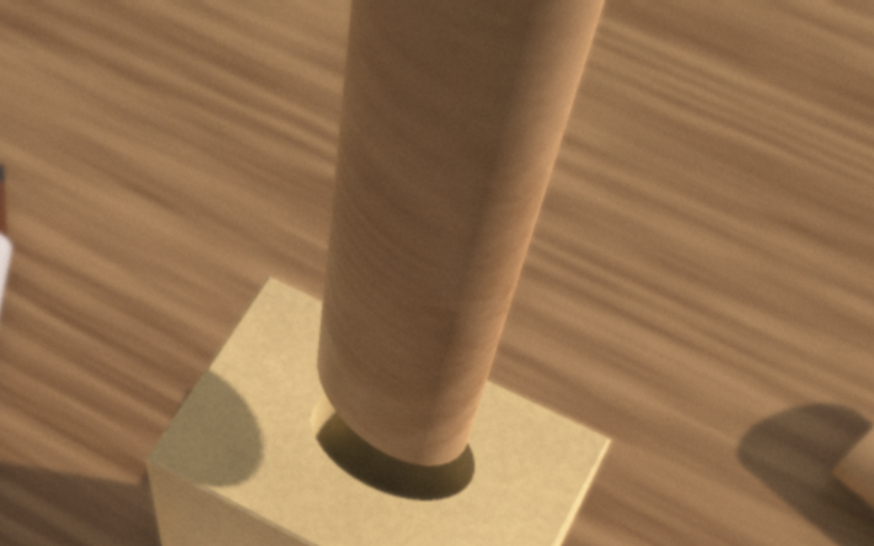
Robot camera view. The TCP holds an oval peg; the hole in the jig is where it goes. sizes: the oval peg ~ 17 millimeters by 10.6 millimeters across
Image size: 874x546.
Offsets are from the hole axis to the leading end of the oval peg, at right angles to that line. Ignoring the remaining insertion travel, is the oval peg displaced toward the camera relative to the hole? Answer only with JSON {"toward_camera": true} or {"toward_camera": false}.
{"toward_camera": true}

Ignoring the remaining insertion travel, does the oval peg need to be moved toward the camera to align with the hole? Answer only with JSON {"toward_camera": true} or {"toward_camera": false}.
{"toward_camera": false}

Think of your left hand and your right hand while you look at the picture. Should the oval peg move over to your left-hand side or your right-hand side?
It should move over to the right-hand side.

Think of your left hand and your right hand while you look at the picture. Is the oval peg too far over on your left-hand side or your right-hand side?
It's too far over on the left-hand side.

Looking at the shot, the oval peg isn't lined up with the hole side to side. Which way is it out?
Left

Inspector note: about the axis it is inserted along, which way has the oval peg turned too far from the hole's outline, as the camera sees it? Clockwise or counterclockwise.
clockwise

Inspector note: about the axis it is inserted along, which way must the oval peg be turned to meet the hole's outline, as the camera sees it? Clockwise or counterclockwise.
counterclockwise
